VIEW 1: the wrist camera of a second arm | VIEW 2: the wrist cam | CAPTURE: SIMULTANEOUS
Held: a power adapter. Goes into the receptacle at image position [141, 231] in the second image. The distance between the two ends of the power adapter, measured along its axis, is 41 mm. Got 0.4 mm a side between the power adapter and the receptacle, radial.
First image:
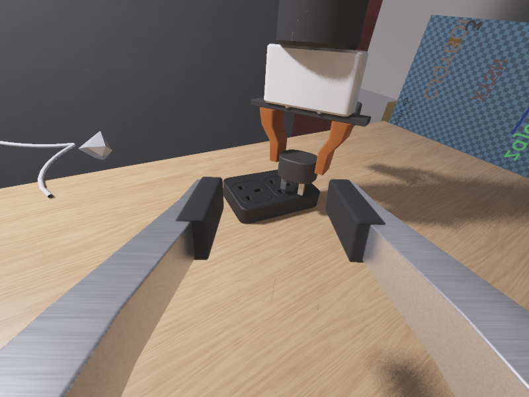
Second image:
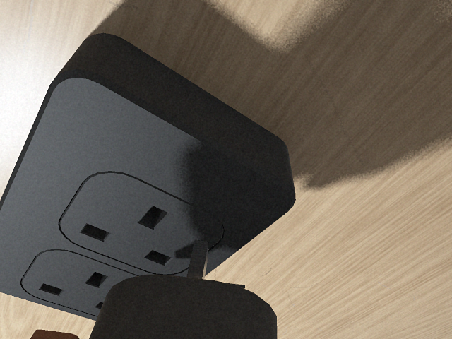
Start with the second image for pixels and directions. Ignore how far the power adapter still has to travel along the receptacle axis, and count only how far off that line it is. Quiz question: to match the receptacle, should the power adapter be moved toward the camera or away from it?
Toward it

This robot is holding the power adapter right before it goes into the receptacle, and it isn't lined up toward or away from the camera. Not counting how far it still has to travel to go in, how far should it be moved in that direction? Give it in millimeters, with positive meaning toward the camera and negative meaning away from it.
+3.7 mm

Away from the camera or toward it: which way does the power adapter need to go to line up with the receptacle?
toward

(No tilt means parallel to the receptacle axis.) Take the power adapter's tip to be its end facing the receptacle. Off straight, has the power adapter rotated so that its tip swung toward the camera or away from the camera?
Away from the camera

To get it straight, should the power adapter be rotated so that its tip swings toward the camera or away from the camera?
Toward the camera

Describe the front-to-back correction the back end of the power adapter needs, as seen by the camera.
Leaning away from the camera

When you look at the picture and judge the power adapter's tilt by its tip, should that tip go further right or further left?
The tip should go further left.

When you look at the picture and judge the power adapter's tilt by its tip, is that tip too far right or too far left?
The tip is too far right.

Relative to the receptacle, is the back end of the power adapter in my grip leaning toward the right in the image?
No

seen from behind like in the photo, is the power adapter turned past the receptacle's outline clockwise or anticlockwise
anticlockwise

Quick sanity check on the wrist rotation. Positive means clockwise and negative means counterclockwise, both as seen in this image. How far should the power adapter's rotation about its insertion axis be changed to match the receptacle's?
32°

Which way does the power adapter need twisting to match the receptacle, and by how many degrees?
Clockwise, 32°

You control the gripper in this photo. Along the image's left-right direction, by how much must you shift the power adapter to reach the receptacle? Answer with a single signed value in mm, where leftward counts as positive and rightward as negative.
+19.3 mm

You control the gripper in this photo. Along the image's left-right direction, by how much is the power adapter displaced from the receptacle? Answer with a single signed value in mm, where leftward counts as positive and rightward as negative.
-19.3 mm

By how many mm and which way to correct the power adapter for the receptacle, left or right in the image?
19.3 mm left
